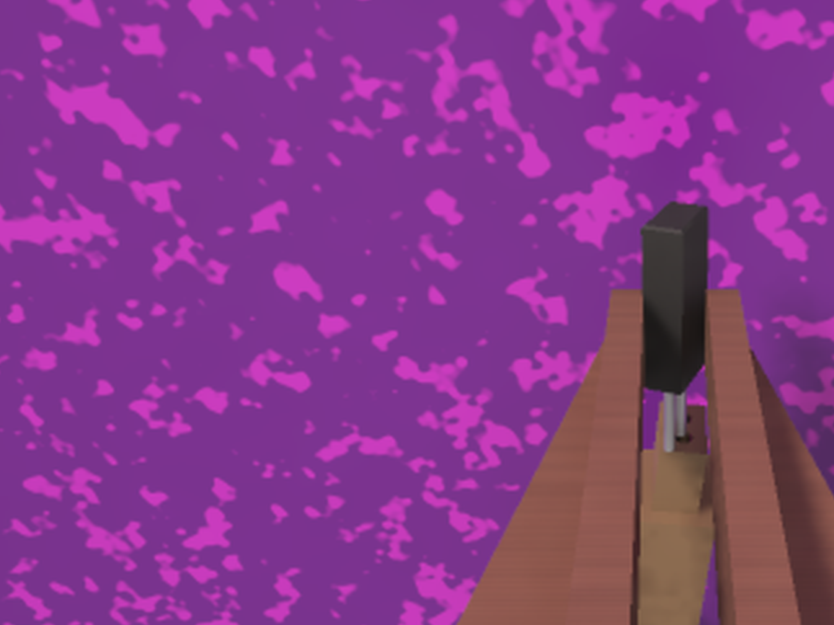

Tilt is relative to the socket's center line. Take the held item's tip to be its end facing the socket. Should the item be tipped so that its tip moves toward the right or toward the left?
Its tip should move toward the left.

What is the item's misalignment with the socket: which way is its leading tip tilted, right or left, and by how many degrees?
Right, 7 degrees

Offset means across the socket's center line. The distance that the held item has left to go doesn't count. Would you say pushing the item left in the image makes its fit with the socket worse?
Yes

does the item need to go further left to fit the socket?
no

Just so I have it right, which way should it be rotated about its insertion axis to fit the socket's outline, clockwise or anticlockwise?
Anticlockwise

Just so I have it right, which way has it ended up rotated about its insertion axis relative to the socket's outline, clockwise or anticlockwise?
Clockwise

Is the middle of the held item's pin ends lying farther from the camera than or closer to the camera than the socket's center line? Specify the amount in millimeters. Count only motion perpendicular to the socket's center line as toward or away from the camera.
closer, 3 mm

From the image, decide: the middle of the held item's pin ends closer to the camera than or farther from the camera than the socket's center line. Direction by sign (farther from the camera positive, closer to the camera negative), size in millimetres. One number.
-3

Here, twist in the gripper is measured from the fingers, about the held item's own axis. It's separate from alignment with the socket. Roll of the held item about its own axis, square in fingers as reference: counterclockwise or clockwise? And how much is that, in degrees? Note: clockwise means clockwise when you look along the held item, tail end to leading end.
clockwise, 21°

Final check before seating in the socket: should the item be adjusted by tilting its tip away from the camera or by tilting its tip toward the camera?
It should be adjusted by tilting its tip 8° away from the camera.

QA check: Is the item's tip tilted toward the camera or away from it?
The tip is tilted 8° toward the camera.

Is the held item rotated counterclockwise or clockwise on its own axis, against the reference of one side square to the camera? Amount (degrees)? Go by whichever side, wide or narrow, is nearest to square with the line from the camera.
clockwise, 20°

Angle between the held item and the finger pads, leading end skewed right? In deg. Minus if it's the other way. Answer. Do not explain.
0
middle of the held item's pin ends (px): [674, 440]
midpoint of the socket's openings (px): [683, 427]
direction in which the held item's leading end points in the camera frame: [0.00, 0.90, 0.43]
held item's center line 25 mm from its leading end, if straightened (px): [701, 250]
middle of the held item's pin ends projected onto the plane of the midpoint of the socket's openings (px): [674, 443]
